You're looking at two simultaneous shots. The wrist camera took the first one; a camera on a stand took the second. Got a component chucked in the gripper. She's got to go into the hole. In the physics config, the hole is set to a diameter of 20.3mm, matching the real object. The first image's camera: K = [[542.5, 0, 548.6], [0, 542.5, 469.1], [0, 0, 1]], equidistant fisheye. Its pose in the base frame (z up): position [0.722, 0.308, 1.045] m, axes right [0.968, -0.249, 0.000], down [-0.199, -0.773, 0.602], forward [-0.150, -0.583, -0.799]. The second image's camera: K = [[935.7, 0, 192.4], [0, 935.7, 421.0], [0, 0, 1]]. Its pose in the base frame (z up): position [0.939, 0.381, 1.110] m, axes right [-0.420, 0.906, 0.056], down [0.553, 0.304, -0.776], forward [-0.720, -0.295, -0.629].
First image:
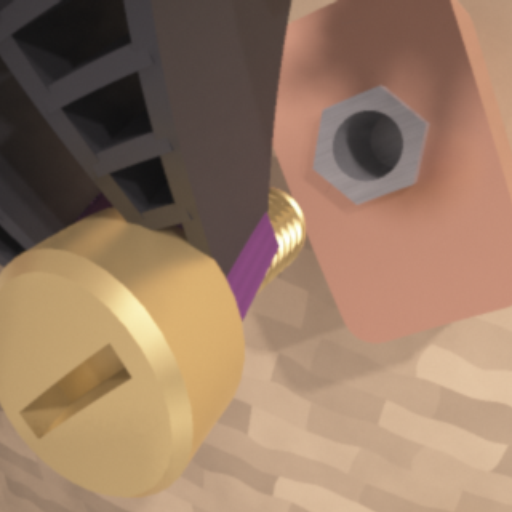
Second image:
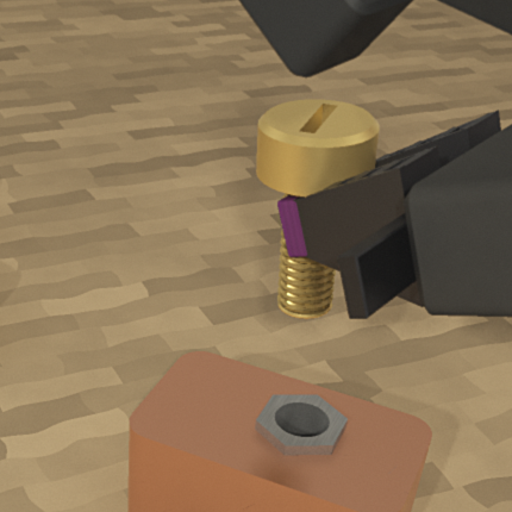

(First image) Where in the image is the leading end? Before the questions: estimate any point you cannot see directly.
[267, 227]
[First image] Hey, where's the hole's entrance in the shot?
[367, 145]
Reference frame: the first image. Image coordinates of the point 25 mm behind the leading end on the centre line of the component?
[213, 267]
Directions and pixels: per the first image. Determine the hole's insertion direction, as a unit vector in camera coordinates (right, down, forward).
[0.00, -0.60, 0.80]
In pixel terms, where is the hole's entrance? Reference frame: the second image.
[302, 419]
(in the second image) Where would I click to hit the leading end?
[304, 305]
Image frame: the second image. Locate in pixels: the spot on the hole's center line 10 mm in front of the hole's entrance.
[305, 397]
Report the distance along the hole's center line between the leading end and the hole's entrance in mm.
37.0 mm
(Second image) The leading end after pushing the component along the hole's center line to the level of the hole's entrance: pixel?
[291, 388]
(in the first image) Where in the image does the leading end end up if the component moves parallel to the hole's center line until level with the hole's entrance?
[327, 199]
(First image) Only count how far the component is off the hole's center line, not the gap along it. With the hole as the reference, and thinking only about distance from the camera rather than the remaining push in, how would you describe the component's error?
Further from the camera than the target
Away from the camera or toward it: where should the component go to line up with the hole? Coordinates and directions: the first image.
Toward it
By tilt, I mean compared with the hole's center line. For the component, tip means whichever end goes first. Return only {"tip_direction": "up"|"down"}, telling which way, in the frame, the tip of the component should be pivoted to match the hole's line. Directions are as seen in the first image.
{"tip_direction": "down"}
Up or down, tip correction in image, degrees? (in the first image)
Down 4°
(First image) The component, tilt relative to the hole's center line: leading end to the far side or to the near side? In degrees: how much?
1° to the far side
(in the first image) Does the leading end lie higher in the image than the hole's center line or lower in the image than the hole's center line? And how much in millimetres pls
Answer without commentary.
10.9 mm lower
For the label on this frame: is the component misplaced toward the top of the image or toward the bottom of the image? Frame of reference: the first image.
Bottom
